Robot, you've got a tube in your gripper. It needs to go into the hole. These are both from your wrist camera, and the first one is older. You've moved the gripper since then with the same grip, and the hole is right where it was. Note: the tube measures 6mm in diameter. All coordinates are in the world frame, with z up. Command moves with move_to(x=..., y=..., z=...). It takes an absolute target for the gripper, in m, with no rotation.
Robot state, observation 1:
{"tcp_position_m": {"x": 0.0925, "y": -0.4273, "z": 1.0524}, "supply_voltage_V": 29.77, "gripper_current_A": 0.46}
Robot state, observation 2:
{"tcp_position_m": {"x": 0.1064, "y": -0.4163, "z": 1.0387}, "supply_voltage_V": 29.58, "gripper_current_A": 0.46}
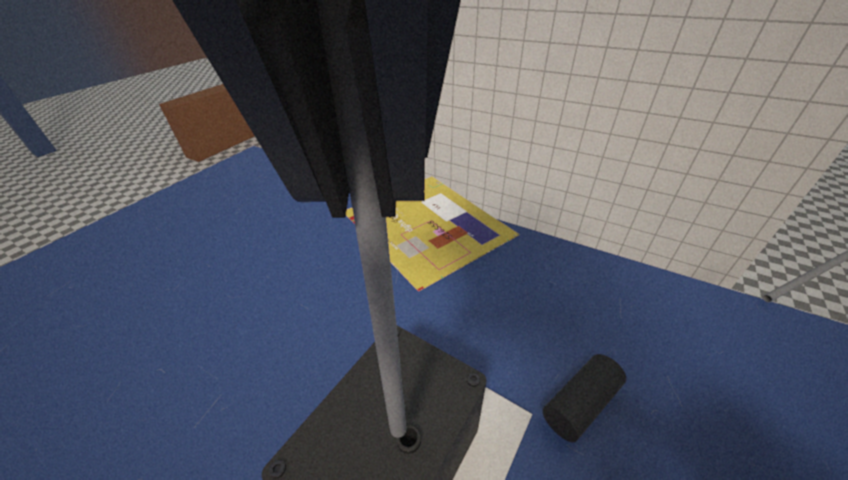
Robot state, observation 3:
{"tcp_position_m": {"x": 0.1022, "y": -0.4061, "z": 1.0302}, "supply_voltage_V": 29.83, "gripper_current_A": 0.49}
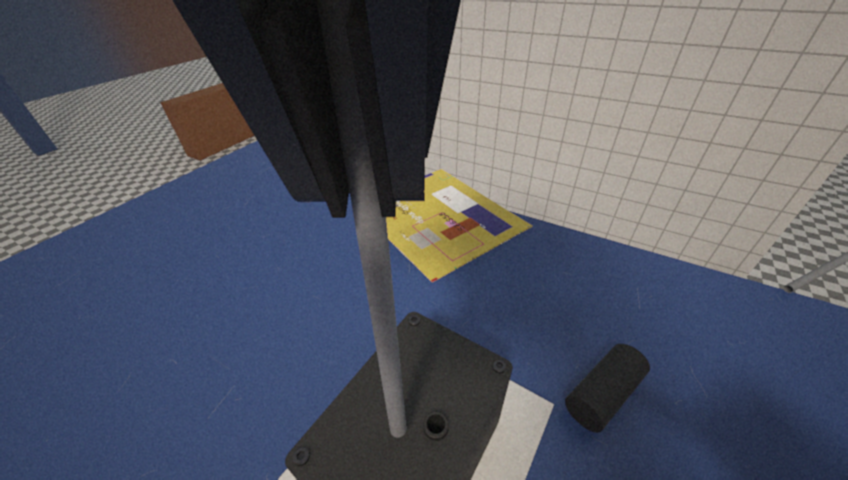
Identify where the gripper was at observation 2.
{"x": 0.1064, "y": -0.4163, "z": 1.0387}
